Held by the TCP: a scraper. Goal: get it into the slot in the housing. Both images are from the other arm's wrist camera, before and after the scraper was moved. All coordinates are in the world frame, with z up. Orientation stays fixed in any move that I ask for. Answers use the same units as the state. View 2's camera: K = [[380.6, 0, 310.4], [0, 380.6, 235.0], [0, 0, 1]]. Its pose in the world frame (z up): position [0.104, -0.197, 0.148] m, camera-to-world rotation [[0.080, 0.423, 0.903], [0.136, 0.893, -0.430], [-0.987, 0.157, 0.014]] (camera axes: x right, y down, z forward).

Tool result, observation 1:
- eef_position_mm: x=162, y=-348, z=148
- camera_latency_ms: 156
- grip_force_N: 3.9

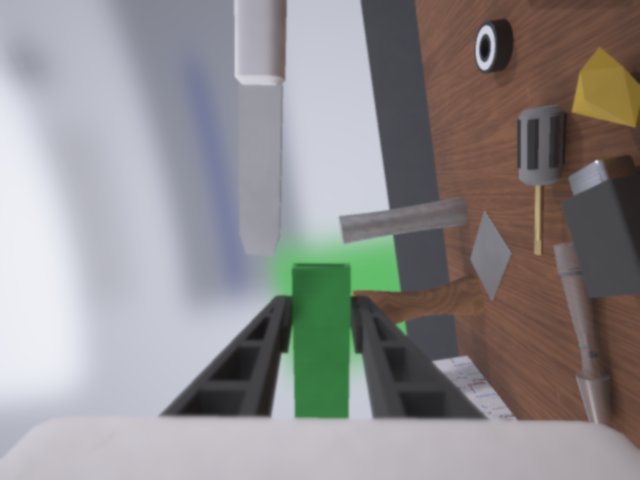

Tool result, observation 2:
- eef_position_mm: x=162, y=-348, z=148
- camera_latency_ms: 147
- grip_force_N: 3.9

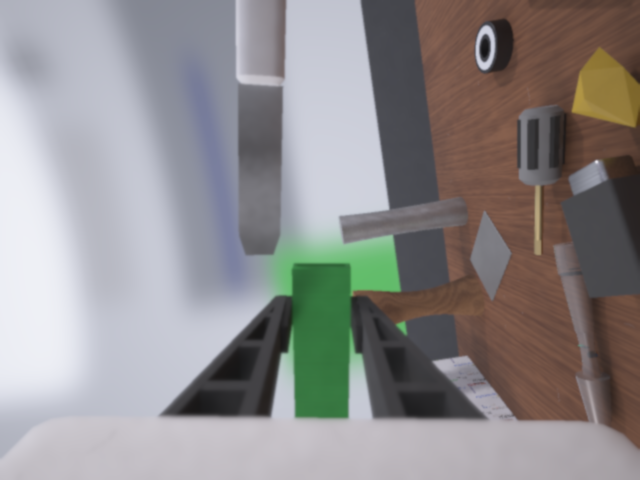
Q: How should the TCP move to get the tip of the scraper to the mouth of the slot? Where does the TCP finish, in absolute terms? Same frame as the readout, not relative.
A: x=154, y=-337, z=125
